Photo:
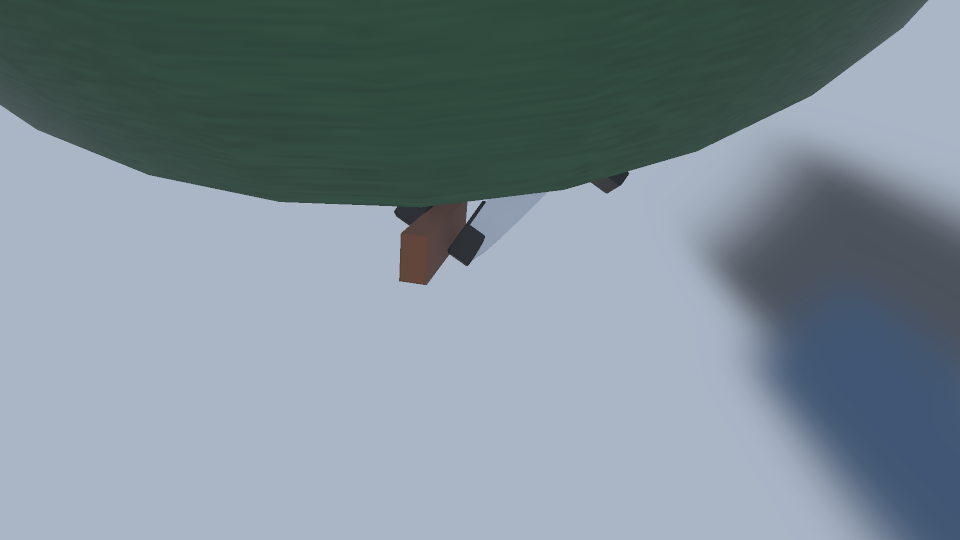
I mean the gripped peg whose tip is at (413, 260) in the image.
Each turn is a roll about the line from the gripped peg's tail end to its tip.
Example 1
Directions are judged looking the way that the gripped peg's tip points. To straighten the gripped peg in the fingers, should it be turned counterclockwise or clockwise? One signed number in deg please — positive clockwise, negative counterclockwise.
-29
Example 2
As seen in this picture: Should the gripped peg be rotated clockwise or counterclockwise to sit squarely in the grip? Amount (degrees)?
Clockwise, 29°
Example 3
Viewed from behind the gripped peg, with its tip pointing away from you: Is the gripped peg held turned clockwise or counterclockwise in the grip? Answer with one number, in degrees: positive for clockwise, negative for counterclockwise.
29
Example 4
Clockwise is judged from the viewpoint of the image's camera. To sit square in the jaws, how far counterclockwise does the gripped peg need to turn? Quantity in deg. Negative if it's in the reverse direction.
-29
